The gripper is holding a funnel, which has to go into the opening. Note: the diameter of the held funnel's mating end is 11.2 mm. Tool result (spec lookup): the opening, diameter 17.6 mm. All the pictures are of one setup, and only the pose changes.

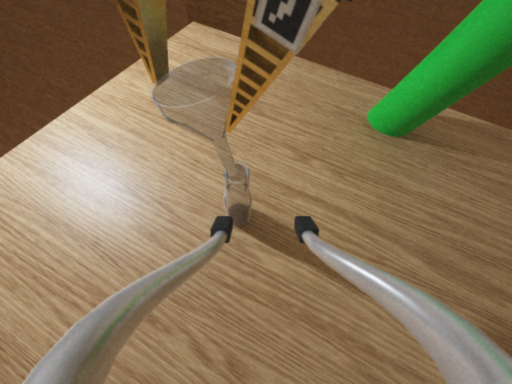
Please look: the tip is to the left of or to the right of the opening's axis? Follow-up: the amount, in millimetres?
left, 3.3 mm

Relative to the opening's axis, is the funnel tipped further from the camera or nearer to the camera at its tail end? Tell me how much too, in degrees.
further, 8 deg

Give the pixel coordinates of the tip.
[232, 172]

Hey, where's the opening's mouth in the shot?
[236, 172]

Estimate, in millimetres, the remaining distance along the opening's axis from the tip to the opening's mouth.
2.9 mm

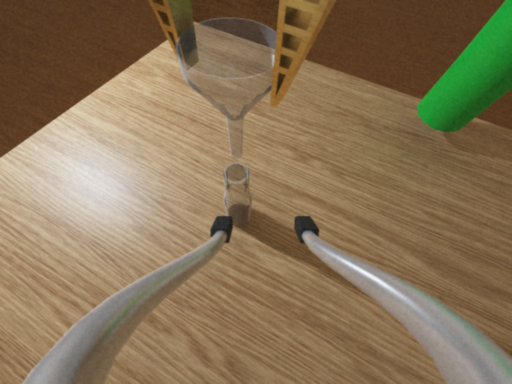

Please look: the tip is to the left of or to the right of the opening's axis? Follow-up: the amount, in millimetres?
right, 1.1 mm

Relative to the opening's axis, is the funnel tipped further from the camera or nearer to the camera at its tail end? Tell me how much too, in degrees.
0 deg

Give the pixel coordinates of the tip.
[236, 154]

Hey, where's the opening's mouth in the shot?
[236, 172]

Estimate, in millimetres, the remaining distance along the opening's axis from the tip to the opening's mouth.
21.9 mm

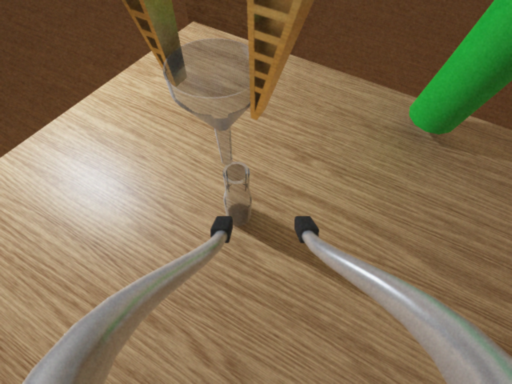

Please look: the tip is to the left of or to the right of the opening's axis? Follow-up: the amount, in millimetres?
left, 6.8 mm

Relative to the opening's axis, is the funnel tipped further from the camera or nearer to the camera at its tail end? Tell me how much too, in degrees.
0 deg

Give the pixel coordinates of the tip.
[226, 160]

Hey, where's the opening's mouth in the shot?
[236, 172]

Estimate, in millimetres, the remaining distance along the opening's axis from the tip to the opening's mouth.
11.0 mm

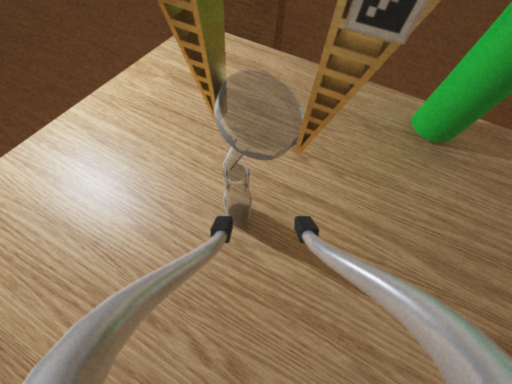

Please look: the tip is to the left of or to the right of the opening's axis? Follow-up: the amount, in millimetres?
left, 6.5 mm

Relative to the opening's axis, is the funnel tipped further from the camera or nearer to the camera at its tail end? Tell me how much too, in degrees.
nearer, 14 deg

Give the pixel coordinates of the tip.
[227, 165]

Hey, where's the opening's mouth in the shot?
[236, 172]

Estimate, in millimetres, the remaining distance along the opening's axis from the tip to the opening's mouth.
2.8 mm

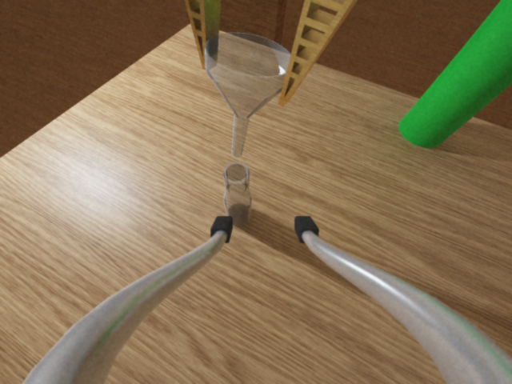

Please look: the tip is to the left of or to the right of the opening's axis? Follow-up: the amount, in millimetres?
right, 1.4 mm

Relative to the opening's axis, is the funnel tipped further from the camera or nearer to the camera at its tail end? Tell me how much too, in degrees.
further, 5 deg

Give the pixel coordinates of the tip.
[236, 153]

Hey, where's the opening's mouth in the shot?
[236, 172]

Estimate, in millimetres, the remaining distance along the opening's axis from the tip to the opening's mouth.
9.4 mm

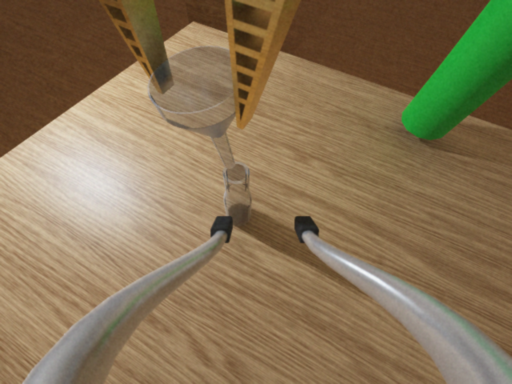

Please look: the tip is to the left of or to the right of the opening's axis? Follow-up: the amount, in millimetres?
left, 4.8 mm

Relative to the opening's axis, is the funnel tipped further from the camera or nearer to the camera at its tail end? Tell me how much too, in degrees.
nearer, 2 deg

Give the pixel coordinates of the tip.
[229, 164]

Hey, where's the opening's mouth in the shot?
[236, 172]

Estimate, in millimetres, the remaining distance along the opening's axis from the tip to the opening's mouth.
9.5 mm

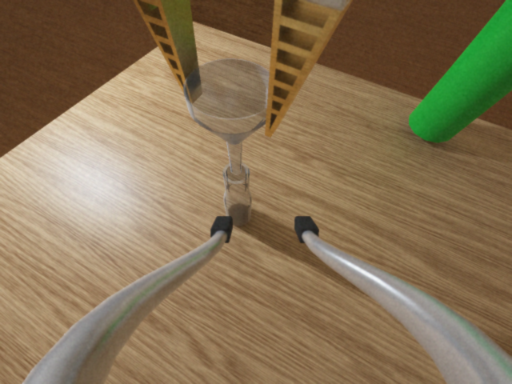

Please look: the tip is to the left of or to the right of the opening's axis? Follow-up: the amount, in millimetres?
0.0 mm

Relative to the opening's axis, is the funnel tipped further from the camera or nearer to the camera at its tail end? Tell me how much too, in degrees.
0 deg

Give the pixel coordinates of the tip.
[236, 170]

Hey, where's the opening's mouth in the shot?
[236, 172]

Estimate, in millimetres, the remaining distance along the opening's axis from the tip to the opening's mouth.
2.5 mm

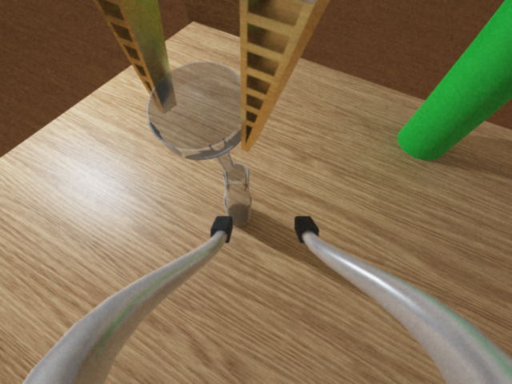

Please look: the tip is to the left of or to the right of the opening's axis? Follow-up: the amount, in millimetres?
left, 5.9 mm

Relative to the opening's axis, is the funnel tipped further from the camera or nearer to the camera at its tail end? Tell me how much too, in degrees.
nearer, 12 deg

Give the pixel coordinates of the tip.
[228, 166]

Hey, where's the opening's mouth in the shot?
[236, 172]

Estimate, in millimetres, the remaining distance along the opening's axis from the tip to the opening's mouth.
8.3 mm
